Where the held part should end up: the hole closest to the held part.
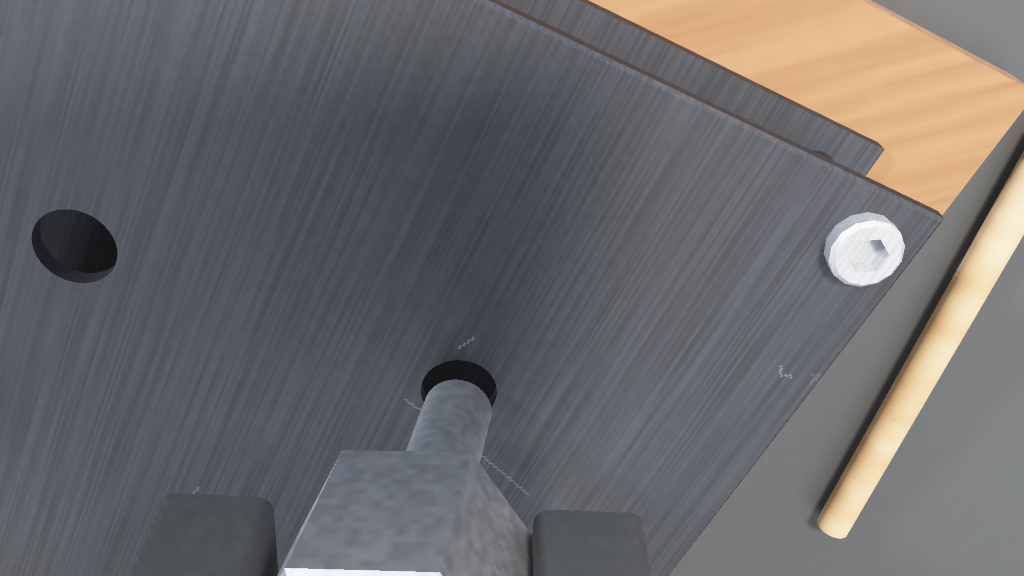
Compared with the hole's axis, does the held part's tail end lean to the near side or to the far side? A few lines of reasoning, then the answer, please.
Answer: Tip at (457, 409)
20 mm back along its center line: (419, 533)
If it were straight, that would be at (448, 560)
The difference has a component of 23.1 px to the near side
At about 9.12 px/mm, that's 23.1 / 9.12 = 2.5 mm
Its tail end leans asin(2.5 / 20) = 7° that way, so its tip points to the far side
=> near side
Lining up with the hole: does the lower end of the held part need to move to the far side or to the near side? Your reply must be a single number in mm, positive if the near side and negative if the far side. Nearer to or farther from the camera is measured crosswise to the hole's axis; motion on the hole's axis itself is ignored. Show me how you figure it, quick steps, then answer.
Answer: Tip at (457, 409), hole at (458, 391)
Gap along the axis ≈ 2.8 mm
Pushed straight in, it lands at (458, 392)
Its miss has a component of 1.1 px to the far side
Scale that way ≈ 8.05 px/mm
Offset = 1.1 / 8.05 = 0.1 mm
=> 0.1
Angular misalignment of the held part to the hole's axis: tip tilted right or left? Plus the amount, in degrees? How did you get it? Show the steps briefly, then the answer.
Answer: Tip at (457, 409)
20 mm back along its center line: (419, 533)
If it were straight, that would be at (448, 560)
The difference has a component of 30.0 px left
At about 12.49 px/mm, that's 30.0 / 12.49 = 2.4 mm
Its tail end leans asin(2.4 / 20) = 7° that way, so its tip points right
=> right, 7 deg
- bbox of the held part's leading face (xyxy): [424, 379, 491, 439]
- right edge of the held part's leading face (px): (491, 413)
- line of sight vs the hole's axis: 36 deg
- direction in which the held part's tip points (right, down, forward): [0.10, -0.38, 0.92]
